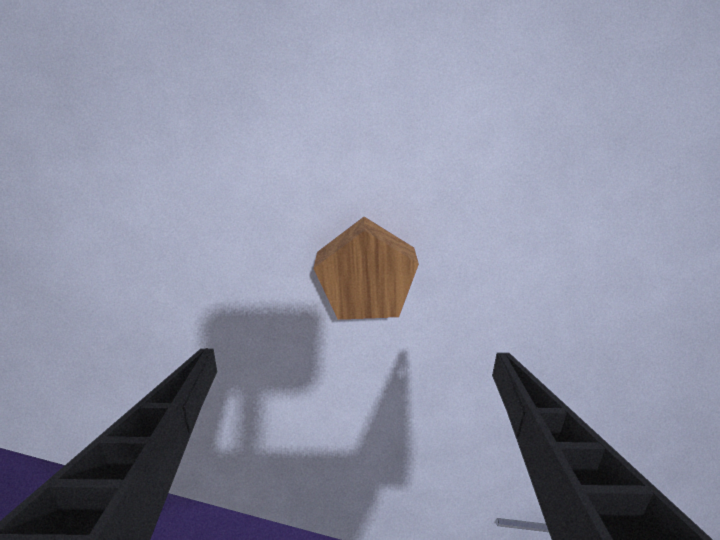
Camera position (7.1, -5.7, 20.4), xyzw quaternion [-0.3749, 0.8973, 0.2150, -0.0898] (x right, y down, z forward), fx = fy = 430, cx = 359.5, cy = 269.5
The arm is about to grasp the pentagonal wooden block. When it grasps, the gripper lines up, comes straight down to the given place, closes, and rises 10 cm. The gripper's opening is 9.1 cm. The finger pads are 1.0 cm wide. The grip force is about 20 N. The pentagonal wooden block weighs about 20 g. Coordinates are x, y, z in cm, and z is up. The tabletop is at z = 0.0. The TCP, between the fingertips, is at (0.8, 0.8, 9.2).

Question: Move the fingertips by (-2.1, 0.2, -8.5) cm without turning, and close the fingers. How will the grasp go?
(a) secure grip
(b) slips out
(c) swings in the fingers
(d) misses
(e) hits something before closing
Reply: a

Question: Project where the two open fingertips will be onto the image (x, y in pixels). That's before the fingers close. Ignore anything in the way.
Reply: (295, 280) and (470, 282)

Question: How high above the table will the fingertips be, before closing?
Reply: 0.8 cm

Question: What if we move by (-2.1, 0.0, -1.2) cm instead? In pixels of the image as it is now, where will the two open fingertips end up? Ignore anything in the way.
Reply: (271, 371) and (518, 374)

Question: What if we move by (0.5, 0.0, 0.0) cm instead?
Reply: (202, 350) and (483, 354)

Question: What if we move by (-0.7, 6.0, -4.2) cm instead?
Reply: (177, 383) and (373, 386)

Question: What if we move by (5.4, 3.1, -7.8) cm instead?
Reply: (132, 225) and (326, 228)

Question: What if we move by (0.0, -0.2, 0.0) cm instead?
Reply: (220, 356) and (499, 359)

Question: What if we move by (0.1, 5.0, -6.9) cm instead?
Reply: (195, 327) and (375, 329)
